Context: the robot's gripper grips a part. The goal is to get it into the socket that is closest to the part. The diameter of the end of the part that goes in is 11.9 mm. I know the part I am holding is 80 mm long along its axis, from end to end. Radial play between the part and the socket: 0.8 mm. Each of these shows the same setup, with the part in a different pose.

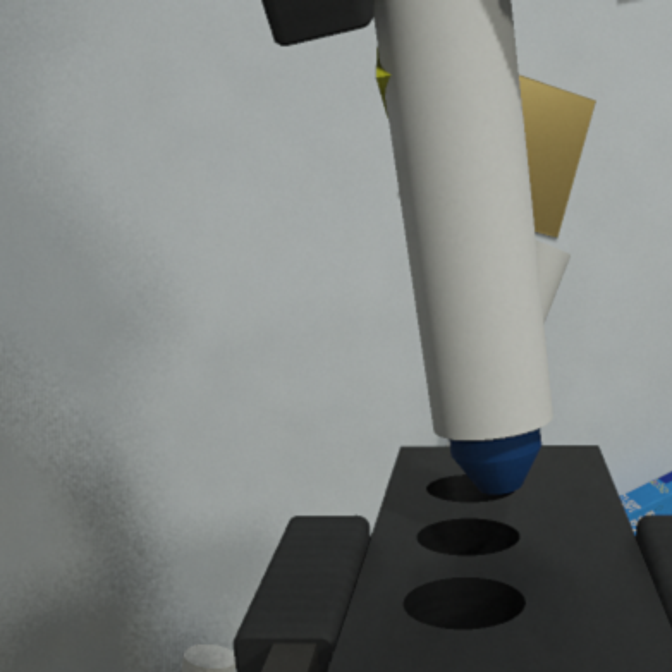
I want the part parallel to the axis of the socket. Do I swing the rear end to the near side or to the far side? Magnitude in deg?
0 deg
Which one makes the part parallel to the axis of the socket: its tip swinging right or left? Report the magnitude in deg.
7 deg left
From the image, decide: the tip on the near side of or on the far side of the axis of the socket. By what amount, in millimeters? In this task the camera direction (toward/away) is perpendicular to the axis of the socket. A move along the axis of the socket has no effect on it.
3 mm to the far side
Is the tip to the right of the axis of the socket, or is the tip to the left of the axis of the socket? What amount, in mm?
4 mm right
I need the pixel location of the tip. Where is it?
(500, 487)
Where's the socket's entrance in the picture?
(468, 536)
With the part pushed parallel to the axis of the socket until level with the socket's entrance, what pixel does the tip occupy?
(500, 527)
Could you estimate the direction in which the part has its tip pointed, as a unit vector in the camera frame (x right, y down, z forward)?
[0.13, 0.93, 0.34]

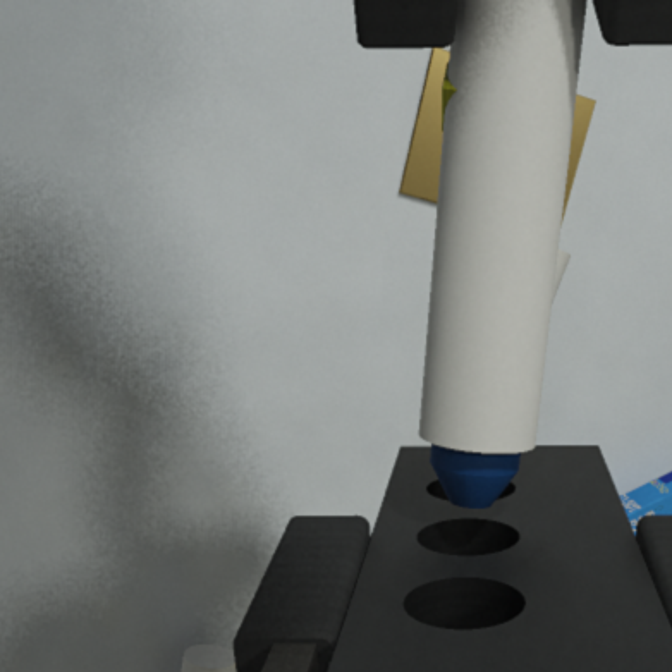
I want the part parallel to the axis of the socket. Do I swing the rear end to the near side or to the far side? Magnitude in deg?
3 deg to the near side
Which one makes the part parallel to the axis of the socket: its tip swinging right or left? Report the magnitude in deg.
6 deg right
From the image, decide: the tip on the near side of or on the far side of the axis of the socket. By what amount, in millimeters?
5 mm to the far side
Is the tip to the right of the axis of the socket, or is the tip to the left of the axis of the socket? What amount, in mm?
0 mm
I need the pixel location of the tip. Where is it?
(470, 502)
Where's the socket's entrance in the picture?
(468, 536)
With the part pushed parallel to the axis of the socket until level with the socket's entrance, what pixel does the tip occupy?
(470, 522)
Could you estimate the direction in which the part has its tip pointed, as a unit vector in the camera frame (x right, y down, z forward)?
[-0.09, 0.95, 0.28]
